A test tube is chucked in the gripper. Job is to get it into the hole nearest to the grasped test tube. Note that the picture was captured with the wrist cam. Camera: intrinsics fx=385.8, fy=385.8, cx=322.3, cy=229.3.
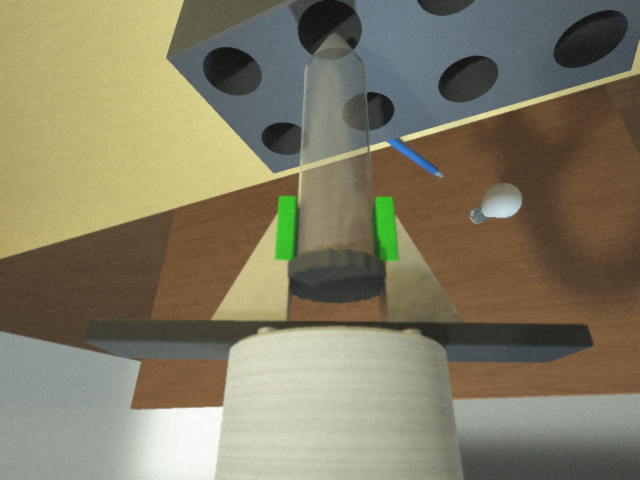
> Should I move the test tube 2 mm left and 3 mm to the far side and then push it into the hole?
No. That move goes the wrong way. Shift the test tube 2 mm left and 3 mm to the near side. Then slide it straight in.
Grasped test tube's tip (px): [334, 39]
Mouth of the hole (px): [329, 32]
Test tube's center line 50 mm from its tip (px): [335, 121]
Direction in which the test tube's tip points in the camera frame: [0.01, -0.88, 0.48]
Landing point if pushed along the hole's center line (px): [334, 37]
